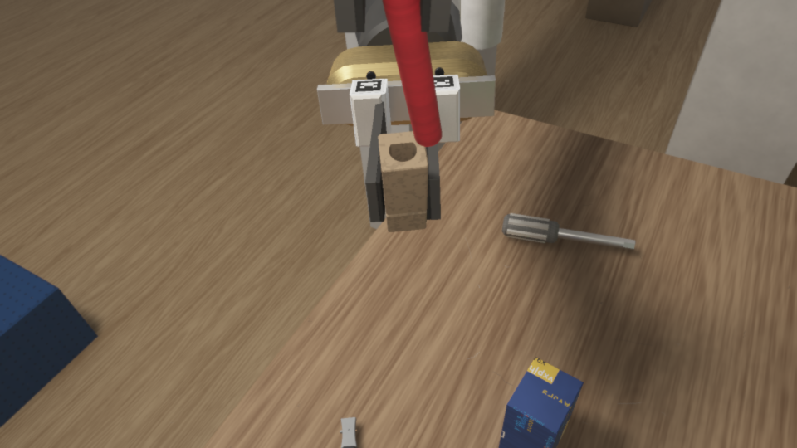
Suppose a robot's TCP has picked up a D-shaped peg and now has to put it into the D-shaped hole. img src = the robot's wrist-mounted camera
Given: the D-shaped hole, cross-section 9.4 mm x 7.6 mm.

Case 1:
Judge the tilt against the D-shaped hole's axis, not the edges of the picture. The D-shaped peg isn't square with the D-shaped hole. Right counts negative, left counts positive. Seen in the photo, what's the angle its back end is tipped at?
7°

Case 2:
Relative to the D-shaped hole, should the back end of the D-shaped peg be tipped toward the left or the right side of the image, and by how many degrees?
Toward the right side, 7 degrees

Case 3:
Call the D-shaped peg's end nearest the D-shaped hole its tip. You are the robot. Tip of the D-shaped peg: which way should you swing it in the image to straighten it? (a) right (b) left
b

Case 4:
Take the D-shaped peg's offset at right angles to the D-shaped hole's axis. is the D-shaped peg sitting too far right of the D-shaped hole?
yes

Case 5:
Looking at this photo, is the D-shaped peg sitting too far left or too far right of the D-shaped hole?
It's sitting too far right.

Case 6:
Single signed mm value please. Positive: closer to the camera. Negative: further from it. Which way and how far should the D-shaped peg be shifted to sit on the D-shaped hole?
-6.2

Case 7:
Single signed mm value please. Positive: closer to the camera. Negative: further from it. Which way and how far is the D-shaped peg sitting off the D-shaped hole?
6.2

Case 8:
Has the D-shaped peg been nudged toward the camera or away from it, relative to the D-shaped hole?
Toward it

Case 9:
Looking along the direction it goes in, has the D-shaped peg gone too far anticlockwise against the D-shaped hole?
No

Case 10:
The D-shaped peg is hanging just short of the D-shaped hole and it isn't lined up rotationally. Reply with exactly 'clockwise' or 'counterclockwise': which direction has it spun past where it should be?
clockwise

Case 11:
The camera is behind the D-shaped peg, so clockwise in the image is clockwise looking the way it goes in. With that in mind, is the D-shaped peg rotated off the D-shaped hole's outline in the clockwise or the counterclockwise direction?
It's rotated off in the clockwise direction.

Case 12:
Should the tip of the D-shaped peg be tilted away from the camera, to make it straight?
No

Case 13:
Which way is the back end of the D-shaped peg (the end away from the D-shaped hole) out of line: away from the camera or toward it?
Toward it

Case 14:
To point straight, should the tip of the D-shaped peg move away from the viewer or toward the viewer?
toward
